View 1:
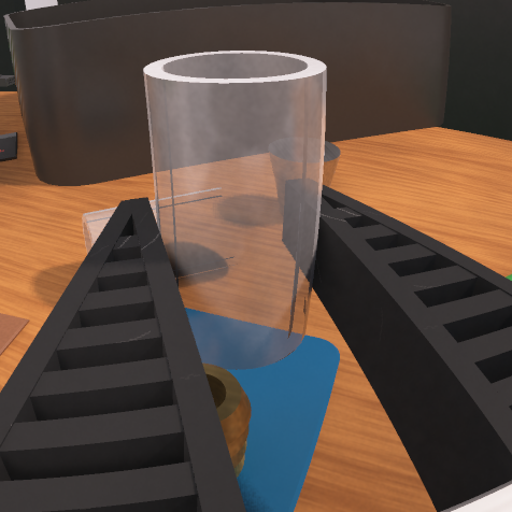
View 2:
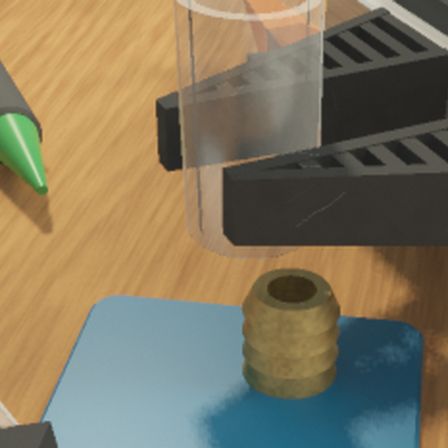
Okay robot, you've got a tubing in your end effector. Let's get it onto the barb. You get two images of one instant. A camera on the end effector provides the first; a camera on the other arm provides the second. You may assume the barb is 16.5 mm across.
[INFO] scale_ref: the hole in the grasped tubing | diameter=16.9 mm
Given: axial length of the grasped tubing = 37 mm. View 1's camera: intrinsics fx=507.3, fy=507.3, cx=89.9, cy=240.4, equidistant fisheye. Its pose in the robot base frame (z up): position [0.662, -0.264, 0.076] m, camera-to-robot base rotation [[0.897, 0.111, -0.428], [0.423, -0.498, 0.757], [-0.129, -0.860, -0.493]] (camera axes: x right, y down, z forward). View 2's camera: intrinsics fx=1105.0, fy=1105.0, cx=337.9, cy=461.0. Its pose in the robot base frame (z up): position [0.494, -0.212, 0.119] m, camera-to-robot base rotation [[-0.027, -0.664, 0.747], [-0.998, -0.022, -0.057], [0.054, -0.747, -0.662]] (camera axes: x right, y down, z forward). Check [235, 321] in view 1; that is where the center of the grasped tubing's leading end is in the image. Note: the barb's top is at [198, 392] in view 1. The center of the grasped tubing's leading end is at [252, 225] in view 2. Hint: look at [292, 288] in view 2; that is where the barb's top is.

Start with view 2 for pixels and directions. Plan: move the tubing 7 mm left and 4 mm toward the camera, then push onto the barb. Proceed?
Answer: Not yet. That move goes the wrong way. Shift the tubing 7 mm right and 4 mm toward the camera. Then guide it straight on.
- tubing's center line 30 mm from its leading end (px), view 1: [236, 118]
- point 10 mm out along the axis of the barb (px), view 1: [199, 343]
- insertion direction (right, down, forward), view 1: [0.13, 0.86, 0.49]
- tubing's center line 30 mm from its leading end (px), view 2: [249, 38]
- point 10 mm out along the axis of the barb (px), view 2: [293, 235]
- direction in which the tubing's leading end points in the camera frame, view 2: [-0.04, 0.74, 0.67]
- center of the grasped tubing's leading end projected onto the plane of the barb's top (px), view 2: [252, 275]
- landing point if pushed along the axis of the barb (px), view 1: [232, 367]
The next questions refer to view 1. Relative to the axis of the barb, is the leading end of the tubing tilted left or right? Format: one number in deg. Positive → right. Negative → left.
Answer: 0
